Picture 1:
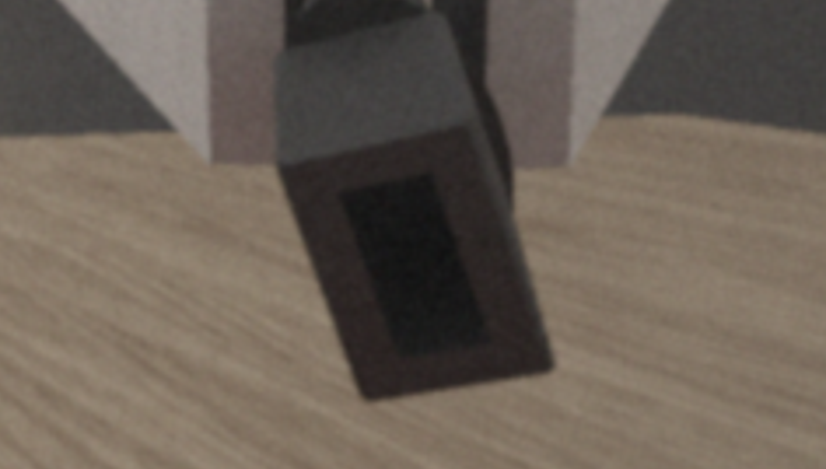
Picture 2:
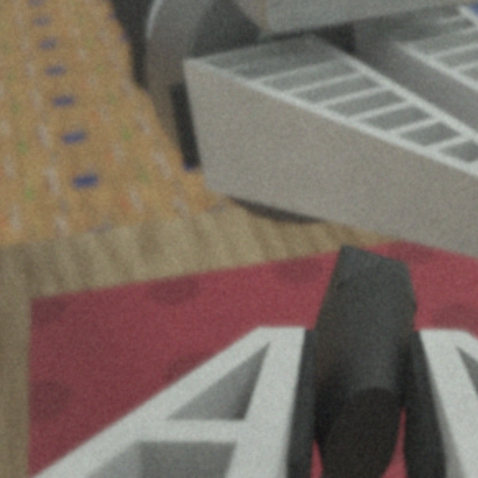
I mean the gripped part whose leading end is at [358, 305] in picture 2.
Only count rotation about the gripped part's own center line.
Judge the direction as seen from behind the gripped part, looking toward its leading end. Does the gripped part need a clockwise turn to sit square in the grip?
No
